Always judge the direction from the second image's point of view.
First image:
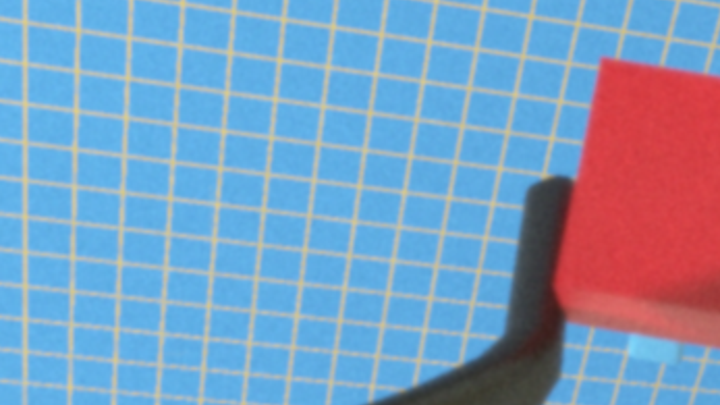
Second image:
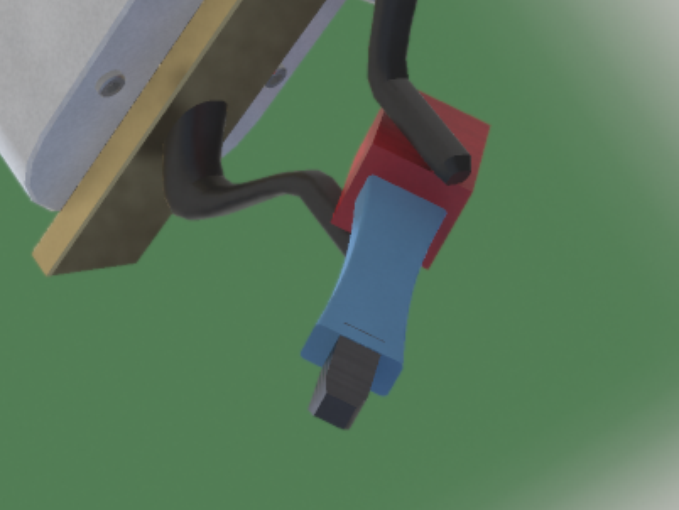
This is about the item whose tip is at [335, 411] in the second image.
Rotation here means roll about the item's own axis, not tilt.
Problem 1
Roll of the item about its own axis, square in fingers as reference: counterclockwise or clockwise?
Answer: Counterclockwise
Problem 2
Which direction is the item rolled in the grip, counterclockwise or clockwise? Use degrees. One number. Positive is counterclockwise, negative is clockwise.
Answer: 9
